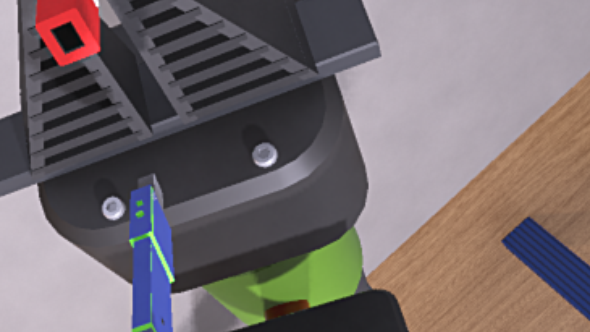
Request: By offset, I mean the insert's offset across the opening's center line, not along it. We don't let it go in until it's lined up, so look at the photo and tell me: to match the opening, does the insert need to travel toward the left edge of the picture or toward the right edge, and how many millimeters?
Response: Toward the left edge, 12.4 mm
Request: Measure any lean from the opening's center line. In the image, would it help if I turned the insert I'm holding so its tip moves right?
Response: No
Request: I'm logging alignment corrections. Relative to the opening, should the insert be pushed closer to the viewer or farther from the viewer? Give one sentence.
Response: It should be pushed closer to the viewer.
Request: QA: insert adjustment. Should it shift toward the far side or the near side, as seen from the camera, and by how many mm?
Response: Near side, 30.6 mm
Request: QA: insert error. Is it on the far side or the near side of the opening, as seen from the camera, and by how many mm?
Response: Far side, 30.6 mm
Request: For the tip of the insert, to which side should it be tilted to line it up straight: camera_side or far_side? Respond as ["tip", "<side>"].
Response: ["tip", "camera_side"]
